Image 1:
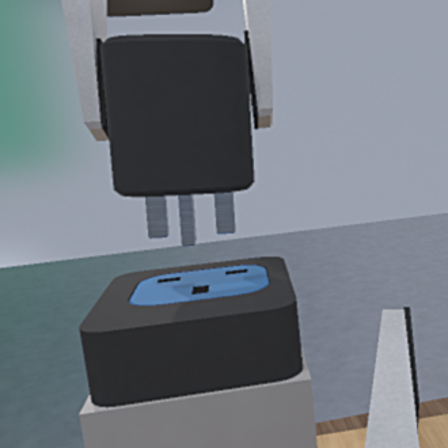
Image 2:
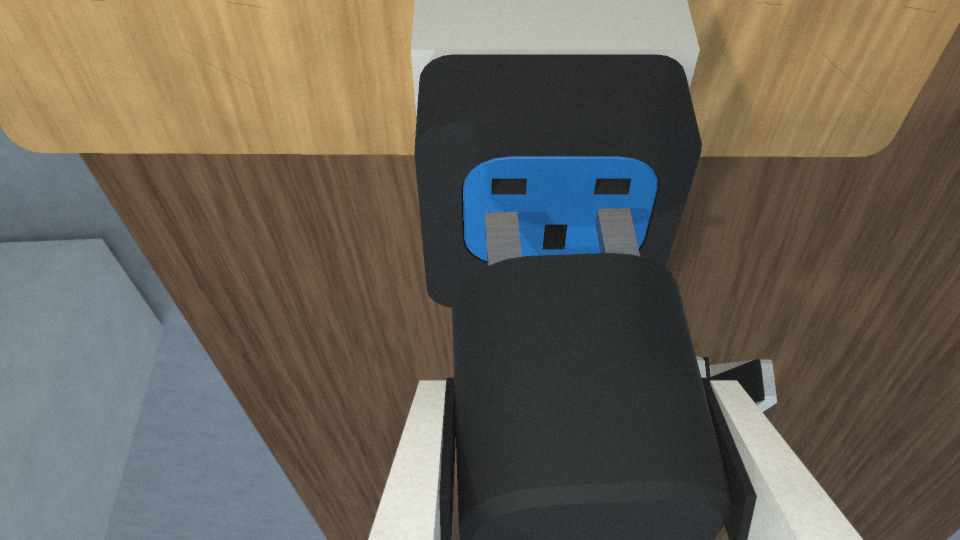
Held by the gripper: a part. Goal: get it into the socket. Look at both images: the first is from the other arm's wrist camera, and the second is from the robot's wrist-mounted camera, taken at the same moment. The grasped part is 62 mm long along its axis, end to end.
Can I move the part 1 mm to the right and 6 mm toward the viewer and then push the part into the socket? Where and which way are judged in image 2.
No. That move goes the wrong way. Swing the part's tail end 3° to the left, pivoting on its leading end. Move the part 1 mm to the right and 6 mm away from the viewer. Then push it straight in.
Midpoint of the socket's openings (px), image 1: (201, 283)
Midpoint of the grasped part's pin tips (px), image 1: (191, 240)
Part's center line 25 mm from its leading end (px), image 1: (185, 162)
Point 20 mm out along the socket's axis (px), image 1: (194, 221)
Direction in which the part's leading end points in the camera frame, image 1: [0.03, 0.99, 0.15]
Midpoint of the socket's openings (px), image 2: (557, 215)
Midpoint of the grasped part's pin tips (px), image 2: (553, 246)
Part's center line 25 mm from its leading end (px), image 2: (566, 348)
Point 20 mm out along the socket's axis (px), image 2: (562, 289)
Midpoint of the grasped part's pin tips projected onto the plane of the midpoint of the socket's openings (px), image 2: (549, 198)
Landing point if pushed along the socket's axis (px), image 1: (196, 279)

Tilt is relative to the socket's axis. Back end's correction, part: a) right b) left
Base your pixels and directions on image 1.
b

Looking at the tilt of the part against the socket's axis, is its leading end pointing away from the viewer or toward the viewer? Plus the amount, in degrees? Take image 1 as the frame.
1° toward

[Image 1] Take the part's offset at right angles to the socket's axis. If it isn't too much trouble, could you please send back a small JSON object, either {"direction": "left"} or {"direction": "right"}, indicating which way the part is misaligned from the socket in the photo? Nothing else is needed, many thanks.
{"direction": "left"}

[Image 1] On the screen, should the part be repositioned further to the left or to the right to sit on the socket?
It should be repositioned further to the right.
